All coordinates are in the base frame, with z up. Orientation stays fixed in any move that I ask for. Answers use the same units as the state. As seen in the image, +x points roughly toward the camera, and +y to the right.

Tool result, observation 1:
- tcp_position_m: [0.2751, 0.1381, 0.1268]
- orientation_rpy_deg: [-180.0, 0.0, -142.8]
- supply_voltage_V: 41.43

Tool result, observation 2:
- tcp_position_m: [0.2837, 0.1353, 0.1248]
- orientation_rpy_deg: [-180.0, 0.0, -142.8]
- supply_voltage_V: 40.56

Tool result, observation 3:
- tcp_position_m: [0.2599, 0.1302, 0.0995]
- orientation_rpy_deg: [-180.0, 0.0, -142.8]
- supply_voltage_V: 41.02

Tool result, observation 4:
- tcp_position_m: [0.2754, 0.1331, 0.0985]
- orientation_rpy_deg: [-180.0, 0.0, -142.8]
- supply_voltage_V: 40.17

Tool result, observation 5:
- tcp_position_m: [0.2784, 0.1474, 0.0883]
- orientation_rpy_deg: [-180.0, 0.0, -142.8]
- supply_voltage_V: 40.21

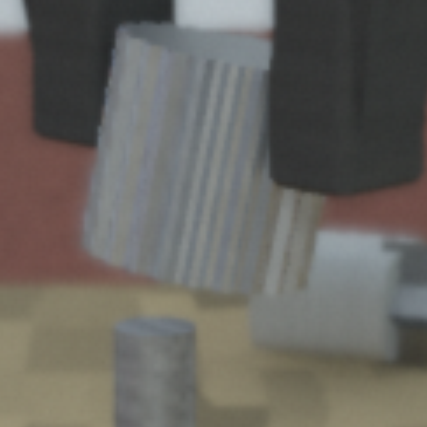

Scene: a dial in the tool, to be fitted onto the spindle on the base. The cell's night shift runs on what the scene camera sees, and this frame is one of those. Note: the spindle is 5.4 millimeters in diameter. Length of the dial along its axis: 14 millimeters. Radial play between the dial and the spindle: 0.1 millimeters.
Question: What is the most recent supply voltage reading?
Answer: 40.21 V
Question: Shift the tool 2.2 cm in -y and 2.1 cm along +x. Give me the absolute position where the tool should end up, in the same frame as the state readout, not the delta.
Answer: [0.2994, 0.1254, 0.0883]
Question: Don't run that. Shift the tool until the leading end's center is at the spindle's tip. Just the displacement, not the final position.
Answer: [-0.0056, -0.0018, -0.0054]
